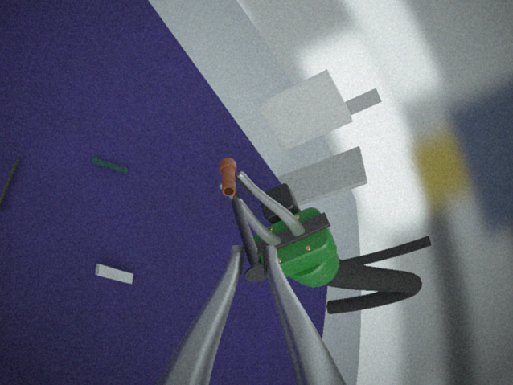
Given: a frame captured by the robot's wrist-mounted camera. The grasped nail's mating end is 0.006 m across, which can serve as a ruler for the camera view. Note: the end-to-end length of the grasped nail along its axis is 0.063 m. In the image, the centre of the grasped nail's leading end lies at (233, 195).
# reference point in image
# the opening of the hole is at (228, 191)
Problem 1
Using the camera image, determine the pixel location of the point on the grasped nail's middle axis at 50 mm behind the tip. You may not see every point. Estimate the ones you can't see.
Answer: (252, 252)
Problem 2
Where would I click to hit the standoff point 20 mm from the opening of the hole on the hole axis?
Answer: (229, 212)
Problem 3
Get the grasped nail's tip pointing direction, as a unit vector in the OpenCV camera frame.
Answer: [-0.26, -0.41, 0.88]
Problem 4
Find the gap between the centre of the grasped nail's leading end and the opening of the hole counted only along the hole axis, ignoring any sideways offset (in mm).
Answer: 5.7 mm
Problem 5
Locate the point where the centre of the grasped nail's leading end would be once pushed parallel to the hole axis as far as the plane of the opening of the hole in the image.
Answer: (233, 190)
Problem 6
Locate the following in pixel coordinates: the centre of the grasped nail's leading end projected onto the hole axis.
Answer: (229, 197)
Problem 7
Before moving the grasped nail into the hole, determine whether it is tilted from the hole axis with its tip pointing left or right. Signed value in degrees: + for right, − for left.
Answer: -8
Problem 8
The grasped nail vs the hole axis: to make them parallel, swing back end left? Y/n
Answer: Yes
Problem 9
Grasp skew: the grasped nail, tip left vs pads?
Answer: Yes
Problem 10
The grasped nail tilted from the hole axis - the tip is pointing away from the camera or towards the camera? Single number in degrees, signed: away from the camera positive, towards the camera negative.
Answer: 7
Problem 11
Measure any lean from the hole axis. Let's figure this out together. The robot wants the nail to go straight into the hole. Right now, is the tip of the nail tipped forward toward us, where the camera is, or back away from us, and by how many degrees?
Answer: Back away from us, 7 degrees.
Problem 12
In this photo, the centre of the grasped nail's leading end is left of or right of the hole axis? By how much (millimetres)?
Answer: Right, 3.1 mm
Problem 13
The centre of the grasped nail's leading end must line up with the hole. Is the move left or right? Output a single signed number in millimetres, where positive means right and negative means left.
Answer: -3.1
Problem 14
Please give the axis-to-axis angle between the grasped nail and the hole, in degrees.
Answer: 10°
